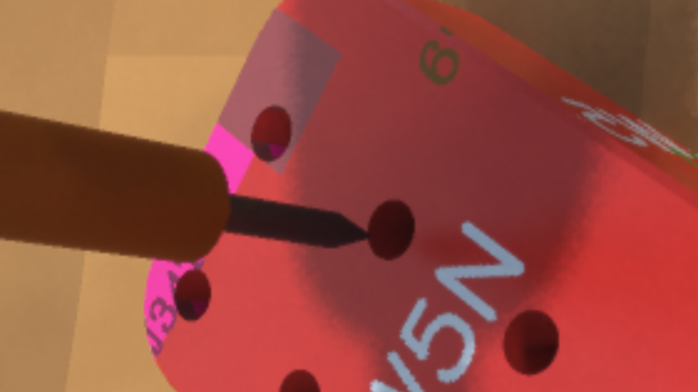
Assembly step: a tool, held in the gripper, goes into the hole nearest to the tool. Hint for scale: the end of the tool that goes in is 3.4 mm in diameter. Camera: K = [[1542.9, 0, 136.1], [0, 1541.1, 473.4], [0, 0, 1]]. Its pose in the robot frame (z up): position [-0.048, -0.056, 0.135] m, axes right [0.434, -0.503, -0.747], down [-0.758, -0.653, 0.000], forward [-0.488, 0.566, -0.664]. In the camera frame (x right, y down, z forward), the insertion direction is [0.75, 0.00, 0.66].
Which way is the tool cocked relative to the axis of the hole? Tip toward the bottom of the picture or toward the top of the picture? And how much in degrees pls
0°
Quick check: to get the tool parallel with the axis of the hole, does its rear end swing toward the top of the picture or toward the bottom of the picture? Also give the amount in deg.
0°
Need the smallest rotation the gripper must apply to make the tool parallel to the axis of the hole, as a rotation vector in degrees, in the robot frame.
[1, 0, 0]
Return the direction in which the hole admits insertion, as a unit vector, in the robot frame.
[0.00, 0.00, -1.00]
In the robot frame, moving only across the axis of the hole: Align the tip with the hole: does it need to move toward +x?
Yes
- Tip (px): (369, 236)
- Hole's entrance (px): (390, 229)
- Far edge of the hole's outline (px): (367, 226)
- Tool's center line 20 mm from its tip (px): (216, 211)
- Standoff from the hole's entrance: 3.3 mm
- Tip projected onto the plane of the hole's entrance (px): (391, 239)
